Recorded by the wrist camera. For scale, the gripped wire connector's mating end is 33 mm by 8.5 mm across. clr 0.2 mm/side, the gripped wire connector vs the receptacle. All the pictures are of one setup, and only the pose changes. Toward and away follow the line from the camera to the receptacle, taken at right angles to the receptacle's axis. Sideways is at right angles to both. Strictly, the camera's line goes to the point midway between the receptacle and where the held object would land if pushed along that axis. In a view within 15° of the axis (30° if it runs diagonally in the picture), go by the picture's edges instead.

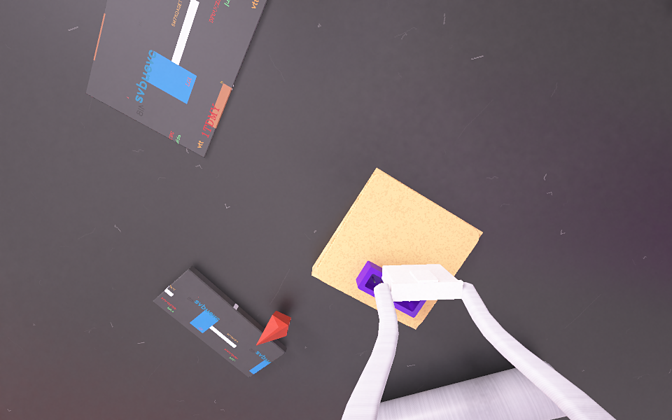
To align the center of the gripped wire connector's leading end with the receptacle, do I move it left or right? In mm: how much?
15.0 mm left
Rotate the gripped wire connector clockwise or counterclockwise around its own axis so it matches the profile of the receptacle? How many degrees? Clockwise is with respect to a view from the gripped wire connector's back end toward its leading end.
29.9° clockwise
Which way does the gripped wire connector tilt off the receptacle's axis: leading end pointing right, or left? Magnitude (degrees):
1.3° left
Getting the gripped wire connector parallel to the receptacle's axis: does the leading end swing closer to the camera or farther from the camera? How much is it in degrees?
2.4° farther

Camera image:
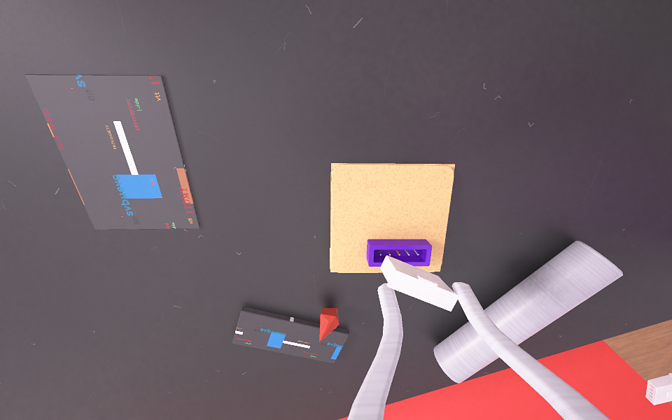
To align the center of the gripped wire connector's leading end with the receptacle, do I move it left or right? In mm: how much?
0.0 mm
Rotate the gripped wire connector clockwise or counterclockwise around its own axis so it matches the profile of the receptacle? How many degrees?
23.0° counterclockwise
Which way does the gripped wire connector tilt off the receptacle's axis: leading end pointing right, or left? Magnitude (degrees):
3.6° left
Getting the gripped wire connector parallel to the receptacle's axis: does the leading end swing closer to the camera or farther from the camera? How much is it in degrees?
4.6° closer

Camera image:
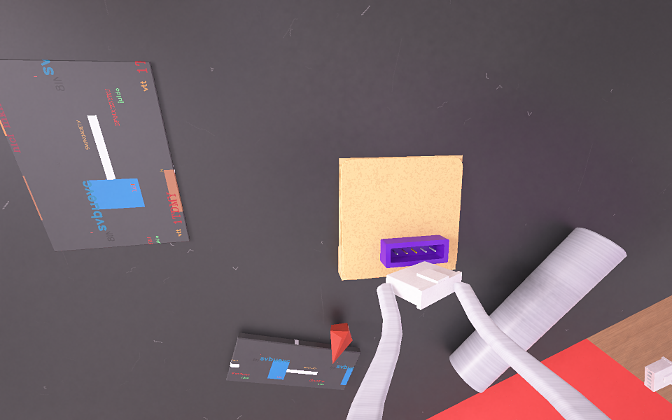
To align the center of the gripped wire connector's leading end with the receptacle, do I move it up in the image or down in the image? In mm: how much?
13.3 mm up
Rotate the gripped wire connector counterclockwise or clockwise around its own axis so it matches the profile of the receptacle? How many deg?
1.8° counterclockwise
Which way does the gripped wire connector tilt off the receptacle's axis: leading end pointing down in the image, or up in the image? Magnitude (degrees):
18.6° down
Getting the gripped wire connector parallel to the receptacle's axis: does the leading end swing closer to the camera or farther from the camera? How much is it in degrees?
21.4° farther

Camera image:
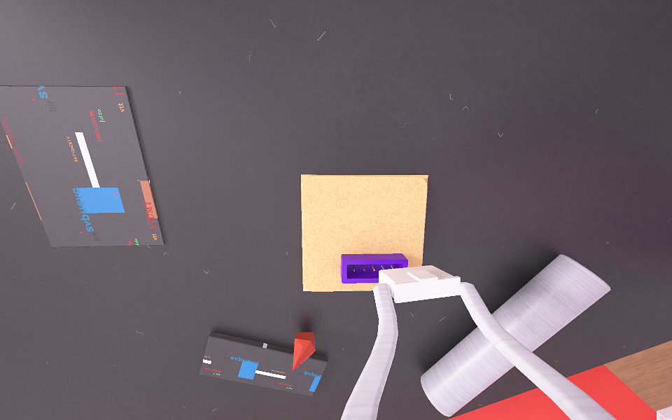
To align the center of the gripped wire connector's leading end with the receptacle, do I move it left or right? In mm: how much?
14.4 mm left
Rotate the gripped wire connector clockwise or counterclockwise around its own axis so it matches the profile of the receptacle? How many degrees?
0.1° counterclockwise
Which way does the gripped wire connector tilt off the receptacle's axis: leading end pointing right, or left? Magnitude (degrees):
12.7° left

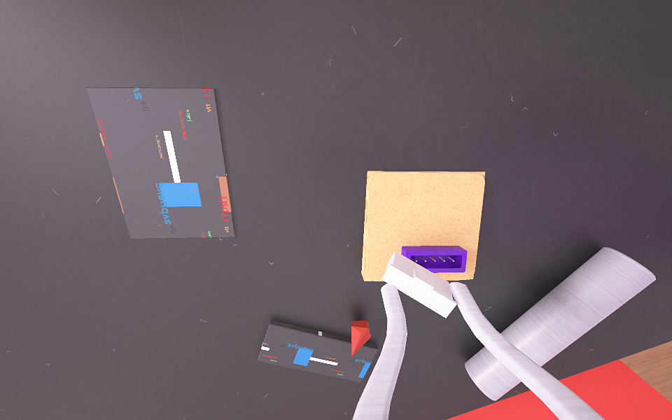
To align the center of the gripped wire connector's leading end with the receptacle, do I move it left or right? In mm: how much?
19.1 mm right
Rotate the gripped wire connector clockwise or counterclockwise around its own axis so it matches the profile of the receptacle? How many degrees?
26.5° counterclockwise
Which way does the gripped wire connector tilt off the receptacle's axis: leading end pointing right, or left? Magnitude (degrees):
18.9° right
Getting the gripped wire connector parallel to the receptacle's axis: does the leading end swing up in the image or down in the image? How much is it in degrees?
1.2° down

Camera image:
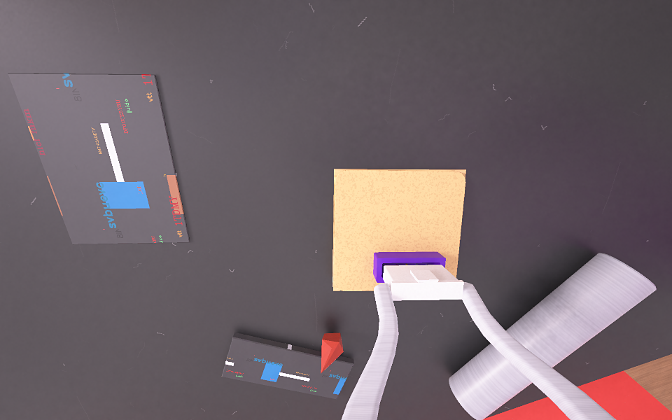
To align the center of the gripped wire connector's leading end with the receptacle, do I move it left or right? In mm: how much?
0.0 mm
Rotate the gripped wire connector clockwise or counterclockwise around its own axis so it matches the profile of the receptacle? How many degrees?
0.0°
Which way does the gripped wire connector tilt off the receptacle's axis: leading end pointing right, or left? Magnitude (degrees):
0.0°
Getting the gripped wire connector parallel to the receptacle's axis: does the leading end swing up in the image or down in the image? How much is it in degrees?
0.0°
